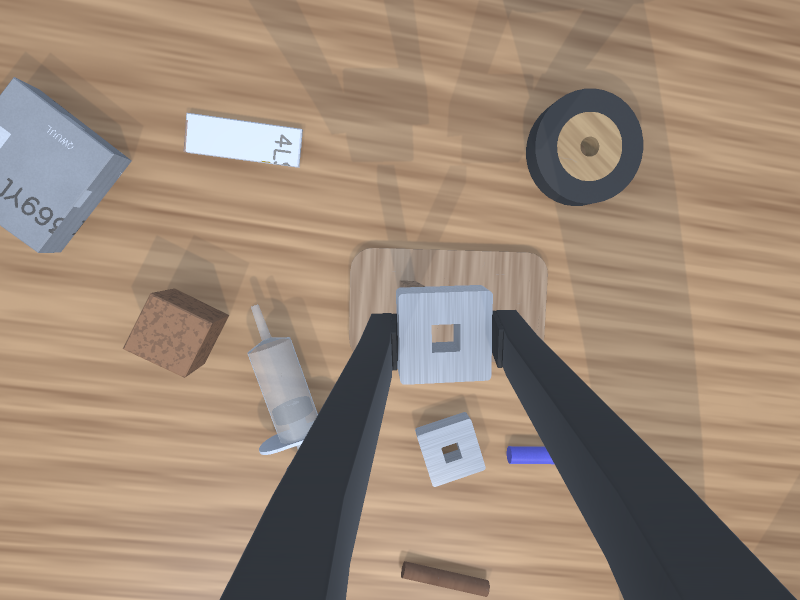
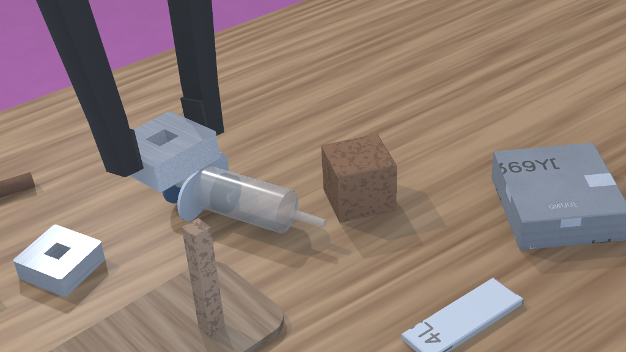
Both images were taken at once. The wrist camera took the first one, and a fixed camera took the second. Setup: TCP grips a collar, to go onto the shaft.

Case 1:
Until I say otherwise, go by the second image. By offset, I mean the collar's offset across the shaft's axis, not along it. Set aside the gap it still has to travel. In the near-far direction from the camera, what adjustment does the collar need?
Move it nearer the camera.

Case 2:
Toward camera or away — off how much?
4.2 mm away from the camera.

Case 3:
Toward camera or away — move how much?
4.2 mm toward the camera.

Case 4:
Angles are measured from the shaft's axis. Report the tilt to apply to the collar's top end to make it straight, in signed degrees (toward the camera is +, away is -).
+5°

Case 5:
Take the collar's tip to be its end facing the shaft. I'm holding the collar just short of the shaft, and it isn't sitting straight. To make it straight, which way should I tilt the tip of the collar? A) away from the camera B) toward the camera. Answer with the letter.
A

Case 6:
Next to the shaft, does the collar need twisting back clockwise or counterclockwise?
clockwise

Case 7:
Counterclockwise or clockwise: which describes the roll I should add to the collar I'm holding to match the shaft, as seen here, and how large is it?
Clockwise, 3°.

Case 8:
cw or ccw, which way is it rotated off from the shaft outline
ccw

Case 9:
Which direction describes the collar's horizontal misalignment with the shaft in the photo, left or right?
Left

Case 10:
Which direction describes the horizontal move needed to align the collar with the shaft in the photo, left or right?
Right

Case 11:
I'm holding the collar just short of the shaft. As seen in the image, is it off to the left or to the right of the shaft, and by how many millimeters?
To the left, 6.4 mm

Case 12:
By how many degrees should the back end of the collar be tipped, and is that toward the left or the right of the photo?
3°, toward the right.
